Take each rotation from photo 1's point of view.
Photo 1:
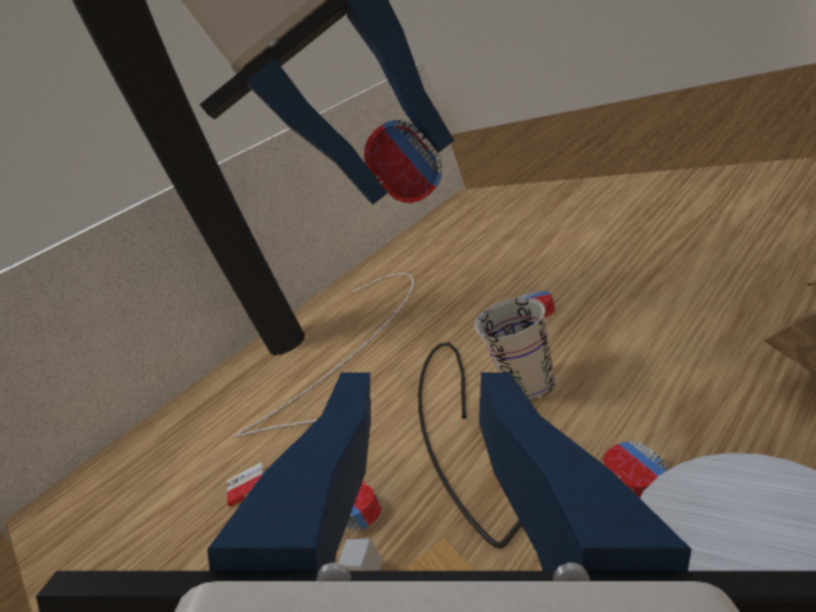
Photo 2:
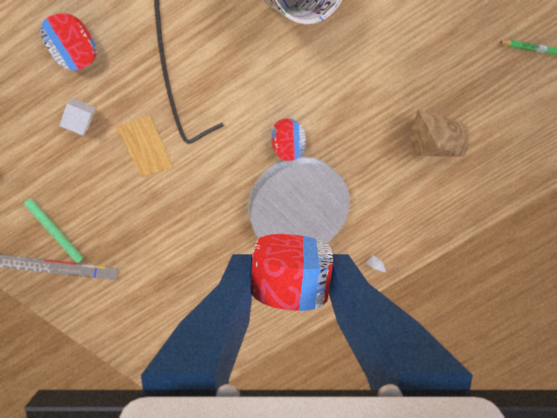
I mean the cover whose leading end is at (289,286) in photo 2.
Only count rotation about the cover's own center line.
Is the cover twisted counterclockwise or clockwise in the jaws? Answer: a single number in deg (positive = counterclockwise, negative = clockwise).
4
